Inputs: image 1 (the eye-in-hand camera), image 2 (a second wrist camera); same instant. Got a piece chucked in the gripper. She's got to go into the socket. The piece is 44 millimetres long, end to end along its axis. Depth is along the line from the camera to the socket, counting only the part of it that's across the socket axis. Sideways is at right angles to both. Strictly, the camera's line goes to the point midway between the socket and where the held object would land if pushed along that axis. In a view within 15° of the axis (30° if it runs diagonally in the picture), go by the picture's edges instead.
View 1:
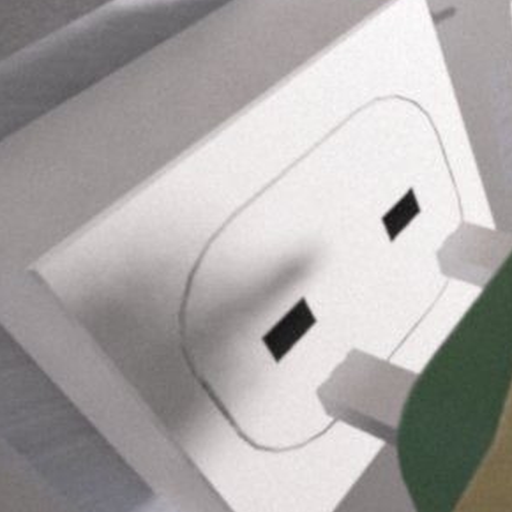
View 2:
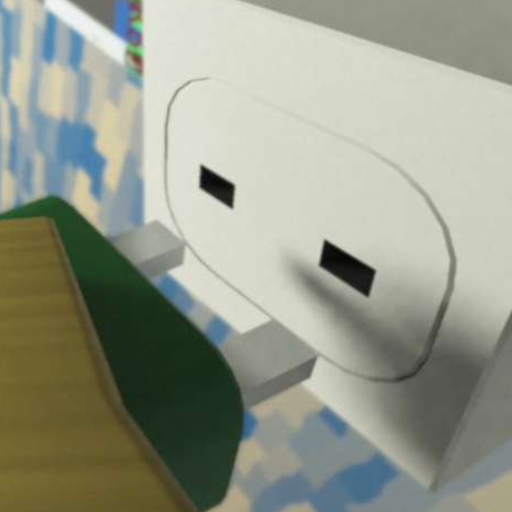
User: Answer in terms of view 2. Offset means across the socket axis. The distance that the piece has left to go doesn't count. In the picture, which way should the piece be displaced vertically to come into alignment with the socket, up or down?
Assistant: Up
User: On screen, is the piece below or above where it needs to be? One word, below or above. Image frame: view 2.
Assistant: below
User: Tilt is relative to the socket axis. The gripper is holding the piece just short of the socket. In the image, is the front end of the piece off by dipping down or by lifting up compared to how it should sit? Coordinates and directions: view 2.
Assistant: down
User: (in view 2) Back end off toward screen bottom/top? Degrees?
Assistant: Toward screen top, 4°
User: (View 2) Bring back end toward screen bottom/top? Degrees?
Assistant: Toward screen bottom, 4°
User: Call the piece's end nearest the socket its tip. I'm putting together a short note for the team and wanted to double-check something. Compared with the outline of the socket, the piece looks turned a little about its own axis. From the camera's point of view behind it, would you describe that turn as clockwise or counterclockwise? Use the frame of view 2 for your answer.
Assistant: Clockwise
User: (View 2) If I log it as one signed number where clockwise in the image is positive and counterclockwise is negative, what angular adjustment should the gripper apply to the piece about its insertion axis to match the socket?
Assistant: -2°
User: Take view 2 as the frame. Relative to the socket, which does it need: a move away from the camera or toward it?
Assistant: away
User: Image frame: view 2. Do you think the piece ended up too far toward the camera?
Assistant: Yes
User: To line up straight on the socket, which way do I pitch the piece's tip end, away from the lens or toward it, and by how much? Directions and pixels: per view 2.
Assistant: Toward the lens, 2°
